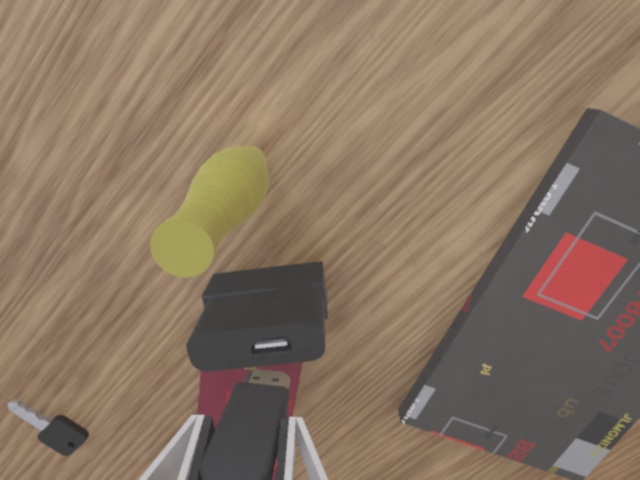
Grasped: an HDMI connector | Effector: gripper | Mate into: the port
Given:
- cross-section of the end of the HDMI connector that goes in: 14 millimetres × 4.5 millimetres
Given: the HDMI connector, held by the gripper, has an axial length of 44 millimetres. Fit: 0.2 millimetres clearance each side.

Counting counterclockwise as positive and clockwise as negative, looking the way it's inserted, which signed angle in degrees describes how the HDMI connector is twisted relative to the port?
-8.8°
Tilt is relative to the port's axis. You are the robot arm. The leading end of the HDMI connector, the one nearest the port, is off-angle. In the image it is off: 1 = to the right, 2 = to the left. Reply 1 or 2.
1
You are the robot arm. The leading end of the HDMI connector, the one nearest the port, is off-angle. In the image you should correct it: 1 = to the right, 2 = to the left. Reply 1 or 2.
2
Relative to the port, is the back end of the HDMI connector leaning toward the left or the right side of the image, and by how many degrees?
Toward the left side, 6.2 degrees
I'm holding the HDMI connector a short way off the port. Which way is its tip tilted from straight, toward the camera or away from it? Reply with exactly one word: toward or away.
toward
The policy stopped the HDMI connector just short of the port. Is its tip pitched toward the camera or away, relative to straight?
Its tip is pitched toward the camera.
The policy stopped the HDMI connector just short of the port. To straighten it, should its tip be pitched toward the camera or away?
Its tip should be pitched away from the camera.
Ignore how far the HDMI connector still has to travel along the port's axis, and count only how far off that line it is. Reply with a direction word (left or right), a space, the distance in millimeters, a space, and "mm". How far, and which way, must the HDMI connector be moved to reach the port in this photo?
left 1 mm
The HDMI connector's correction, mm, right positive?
-1 mm
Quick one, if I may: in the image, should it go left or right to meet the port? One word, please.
left
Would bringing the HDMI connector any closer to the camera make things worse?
No
